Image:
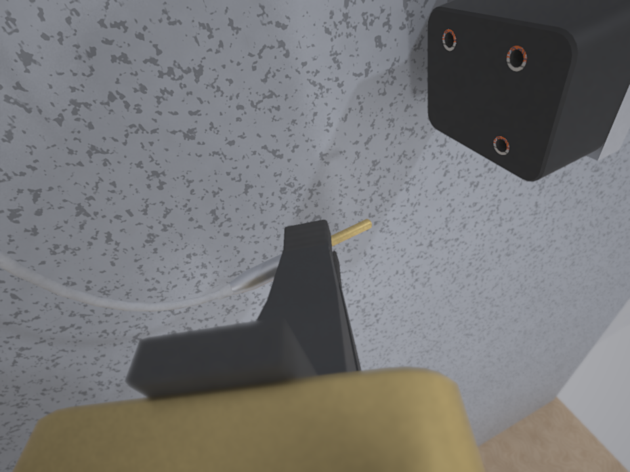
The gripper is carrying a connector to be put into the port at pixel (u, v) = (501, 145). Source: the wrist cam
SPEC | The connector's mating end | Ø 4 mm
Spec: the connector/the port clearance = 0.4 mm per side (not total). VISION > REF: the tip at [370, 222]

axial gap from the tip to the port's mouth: 43.6 mm
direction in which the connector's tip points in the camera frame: [0.90, -0.42, 0.14]
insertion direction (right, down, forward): [0.89, -0.44, 0.12]
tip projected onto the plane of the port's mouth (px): [464, 175]

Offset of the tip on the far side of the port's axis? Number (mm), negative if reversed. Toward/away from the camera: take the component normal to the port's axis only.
25.3

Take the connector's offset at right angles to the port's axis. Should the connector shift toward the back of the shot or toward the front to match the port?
Toward the front
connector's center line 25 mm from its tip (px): [312, 250]
